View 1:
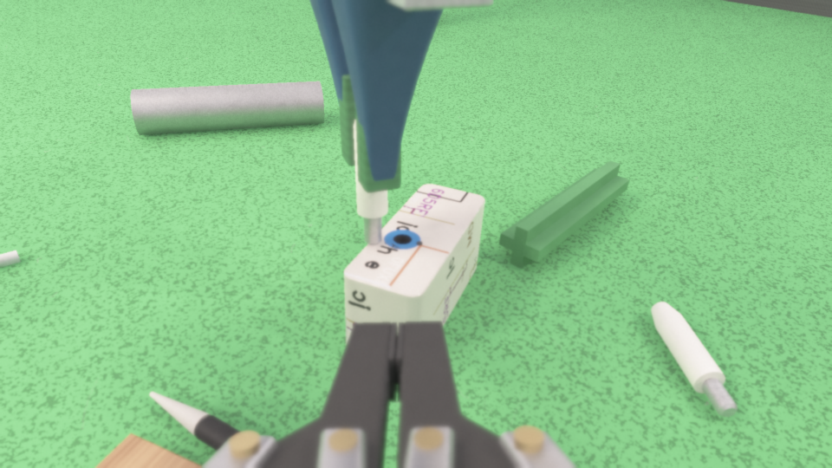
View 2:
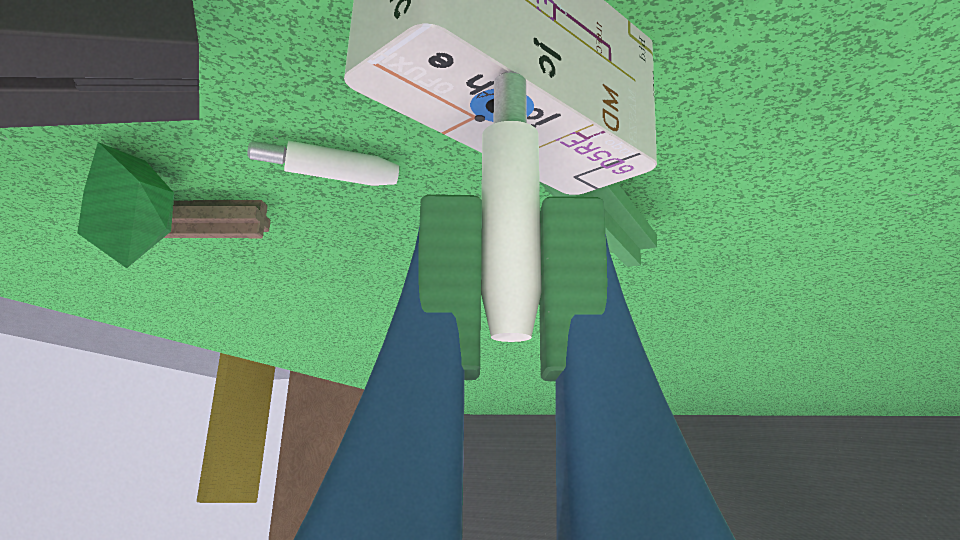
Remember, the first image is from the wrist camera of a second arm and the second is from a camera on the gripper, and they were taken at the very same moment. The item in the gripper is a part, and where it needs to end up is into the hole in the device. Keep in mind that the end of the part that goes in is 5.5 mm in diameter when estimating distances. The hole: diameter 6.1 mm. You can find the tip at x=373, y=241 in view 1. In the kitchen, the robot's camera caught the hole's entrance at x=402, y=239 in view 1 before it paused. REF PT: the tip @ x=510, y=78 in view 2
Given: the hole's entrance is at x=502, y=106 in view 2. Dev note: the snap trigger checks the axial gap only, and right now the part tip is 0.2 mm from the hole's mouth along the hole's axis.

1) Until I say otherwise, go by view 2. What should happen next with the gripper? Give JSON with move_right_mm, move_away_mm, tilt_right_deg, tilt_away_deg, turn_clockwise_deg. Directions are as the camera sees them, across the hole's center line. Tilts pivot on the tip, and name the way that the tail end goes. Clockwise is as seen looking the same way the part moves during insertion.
{"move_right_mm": -1.2, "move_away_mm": 9.4, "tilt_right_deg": -2, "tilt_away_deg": 1, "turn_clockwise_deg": 0}
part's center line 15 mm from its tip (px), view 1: x=372, y=199
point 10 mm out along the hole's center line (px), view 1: x=403, y=212
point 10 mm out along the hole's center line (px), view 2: x=500, y=155
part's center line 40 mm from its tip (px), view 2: x=511, y=305
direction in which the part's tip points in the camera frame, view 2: [0.01, -0.95, 0.31]
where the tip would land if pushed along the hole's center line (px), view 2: x=510, y=76
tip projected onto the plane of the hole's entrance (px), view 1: x=373, y=242

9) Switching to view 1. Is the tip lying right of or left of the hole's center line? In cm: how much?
left, 0.9 cm

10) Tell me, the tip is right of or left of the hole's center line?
left
